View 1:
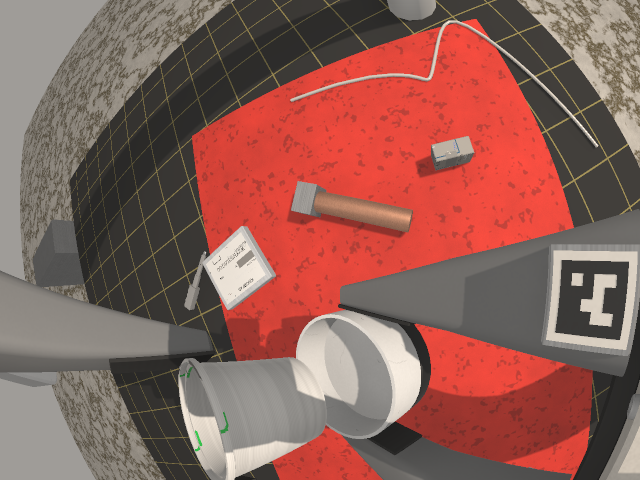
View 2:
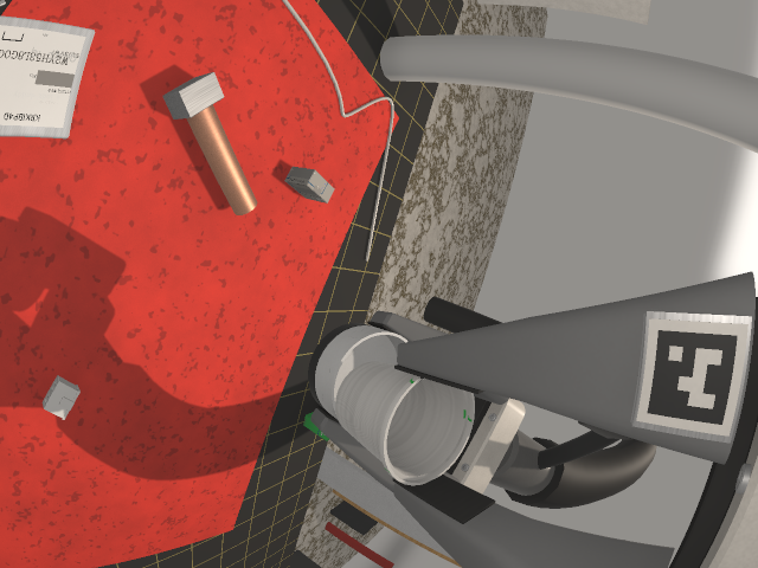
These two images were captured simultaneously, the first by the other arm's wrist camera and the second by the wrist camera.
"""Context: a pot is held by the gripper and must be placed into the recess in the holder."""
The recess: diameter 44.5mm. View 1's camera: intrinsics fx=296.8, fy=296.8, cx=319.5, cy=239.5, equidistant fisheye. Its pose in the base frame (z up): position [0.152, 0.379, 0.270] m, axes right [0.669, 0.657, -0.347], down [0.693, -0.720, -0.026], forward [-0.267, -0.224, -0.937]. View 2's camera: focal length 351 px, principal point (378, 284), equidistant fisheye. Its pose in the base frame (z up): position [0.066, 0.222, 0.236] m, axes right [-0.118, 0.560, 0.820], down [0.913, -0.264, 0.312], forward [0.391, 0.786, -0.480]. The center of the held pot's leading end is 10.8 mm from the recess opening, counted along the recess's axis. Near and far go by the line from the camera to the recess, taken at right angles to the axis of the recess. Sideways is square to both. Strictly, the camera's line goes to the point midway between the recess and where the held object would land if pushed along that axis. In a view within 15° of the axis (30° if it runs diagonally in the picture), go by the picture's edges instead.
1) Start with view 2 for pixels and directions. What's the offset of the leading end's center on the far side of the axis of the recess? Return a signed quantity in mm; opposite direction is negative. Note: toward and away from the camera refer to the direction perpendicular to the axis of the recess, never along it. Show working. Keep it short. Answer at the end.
View 2: leading end at (369, 399), recess at (378, 384)
View 1: leading end at (297, 399), recess at (338, 379)
Let g be the gap along the axis, d the offset away from view 2's camera, and s the offset downward in view 2
s ≈ 7.5 mm
In view 2 it looks -0.3 mm out along the axis: 0.66 g + 0.75 d - 0.03 s = -0.3
In view 1 it looks 16.1 mm out along the axis: 0.76 g - 0.53 d + 0.37 s = 16.1
Solving: g = 10.8 mm, d = -9.6 mm
Answer: -9.6
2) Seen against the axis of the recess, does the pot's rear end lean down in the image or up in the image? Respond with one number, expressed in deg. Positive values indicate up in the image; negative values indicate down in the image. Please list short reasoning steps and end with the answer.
Leading end at (369, 399)
30 mm back along its center line: (421, 423)
If it were straight, that would be at (420, 428)
The difference has a component of 5.0 px up in the image
At about 2.99 px/mm, that's 5.0 / 2.99 = 1.7 mm
Its rear end leans asin(1.7 / 30) = 3° that way, so its leading end points down in the image
Answer: 3
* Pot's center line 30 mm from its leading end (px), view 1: (217, 420)
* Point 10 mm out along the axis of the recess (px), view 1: (316, 389)
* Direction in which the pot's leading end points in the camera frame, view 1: [0.76, 0.06, 0.65]
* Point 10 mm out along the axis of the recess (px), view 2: (393, 391)
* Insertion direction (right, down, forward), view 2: [-0.58, -0.08, 0.81]
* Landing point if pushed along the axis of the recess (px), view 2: (355, 390)
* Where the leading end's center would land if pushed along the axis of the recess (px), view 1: (319, 389)
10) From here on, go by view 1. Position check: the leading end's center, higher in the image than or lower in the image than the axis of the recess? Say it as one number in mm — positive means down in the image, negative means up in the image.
0.6
